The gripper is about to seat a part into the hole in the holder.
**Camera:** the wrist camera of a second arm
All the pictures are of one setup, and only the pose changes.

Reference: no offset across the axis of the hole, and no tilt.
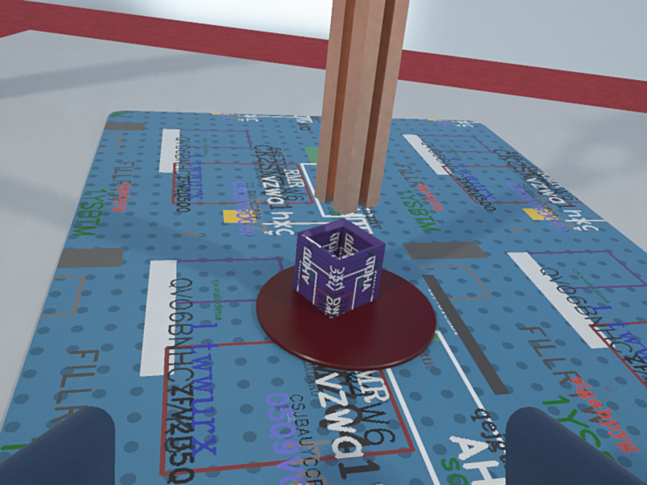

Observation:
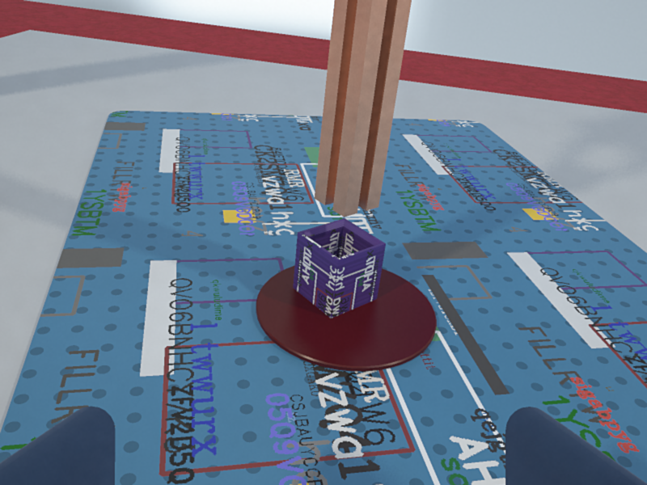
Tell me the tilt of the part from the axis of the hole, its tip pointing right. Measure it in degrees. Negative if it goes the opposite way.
-0.4
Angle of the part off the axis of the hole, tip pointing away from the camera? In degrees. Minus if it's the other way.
0.1
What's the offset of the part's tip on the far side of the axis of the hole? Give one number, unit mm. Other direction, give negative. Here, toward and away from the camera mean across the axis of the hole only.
0

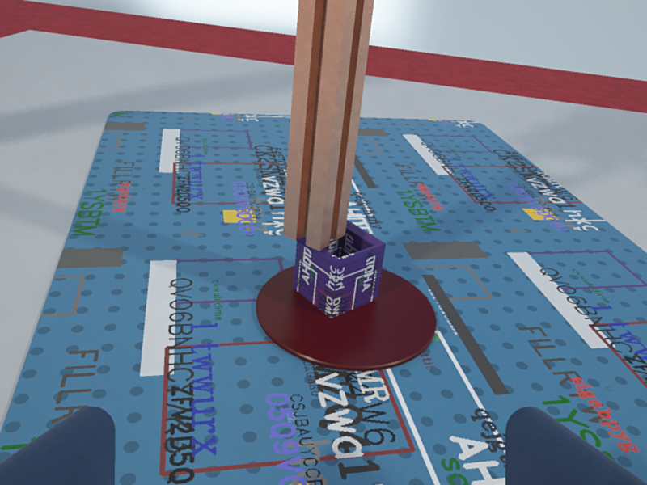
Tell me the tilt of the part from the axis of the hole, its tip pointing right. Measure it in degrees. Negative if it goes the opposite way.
0.0
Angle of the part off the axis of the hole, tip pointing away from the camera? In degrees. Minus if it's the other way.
0.0
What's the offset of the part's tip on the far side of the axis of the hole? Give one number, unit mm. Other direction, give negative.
-3

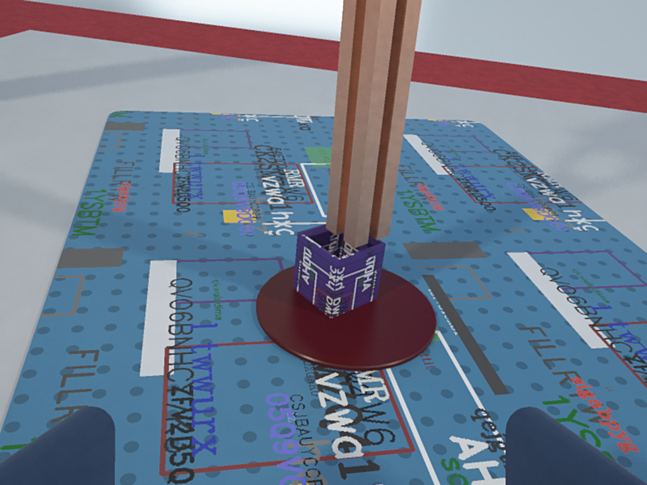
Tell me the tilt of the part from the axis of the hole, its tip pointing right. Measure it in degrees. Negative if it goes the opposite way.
1.5
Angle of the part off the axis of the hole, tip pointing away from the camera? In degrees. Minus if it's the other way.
1.4
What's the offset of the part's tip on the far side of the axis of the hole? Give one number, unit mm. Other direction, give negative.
-2

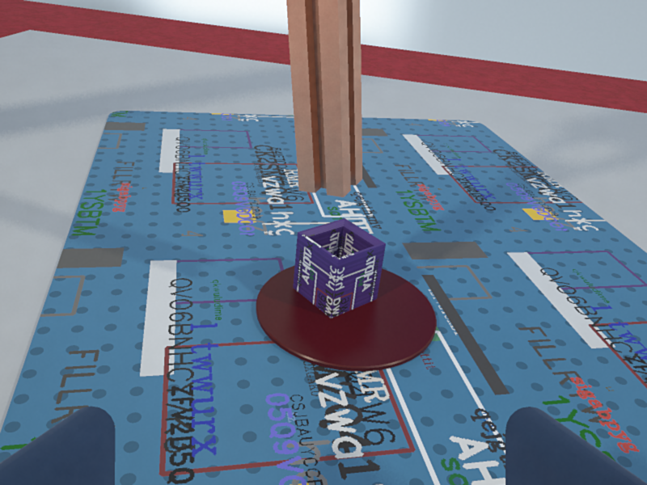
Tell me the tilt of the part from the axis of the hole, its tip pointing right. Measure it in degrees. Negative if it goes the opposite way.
7.8
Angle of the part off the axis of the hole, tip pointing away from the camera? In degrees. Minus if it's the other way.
-0.6
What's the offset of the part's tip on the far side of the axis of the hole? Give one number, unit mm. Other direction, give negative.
-7

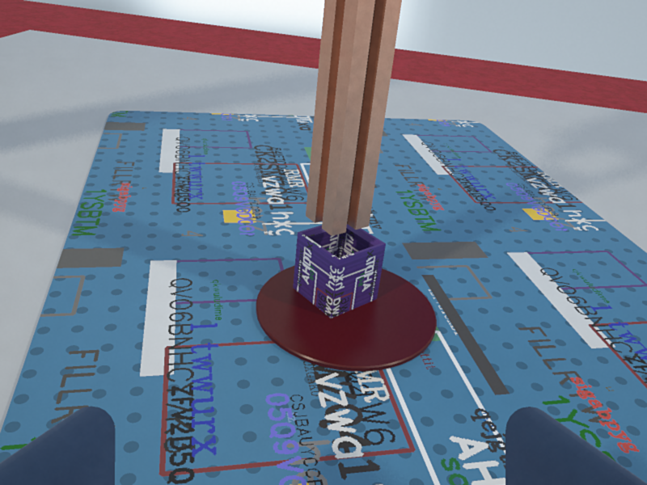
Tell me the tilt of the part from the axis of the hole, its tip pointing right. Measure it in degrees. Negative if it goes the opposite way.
0.0
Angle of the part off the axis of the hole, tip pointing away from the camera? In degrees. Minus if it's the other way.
0.0
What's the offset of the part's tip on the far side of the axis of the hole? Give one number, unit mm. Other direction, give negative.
-3

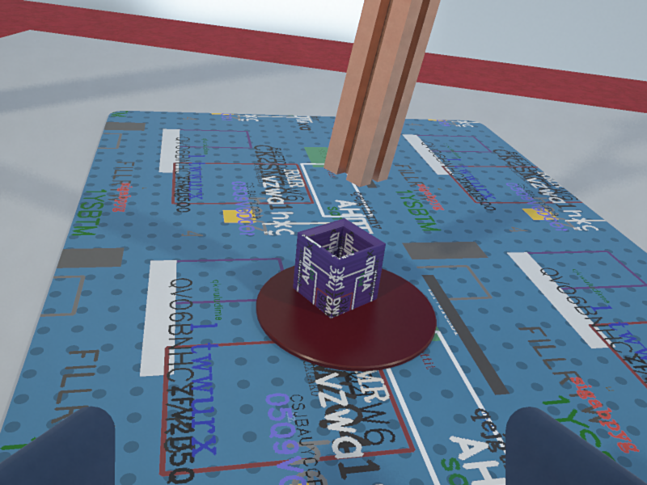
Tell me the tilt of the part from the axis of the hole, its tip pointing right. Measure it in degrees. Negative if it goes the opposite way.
-7.4
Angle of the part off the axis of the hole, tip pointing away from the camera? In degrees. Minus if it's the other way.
-1.5
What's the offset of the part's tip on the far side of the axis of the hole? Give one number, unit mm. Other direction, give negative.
2
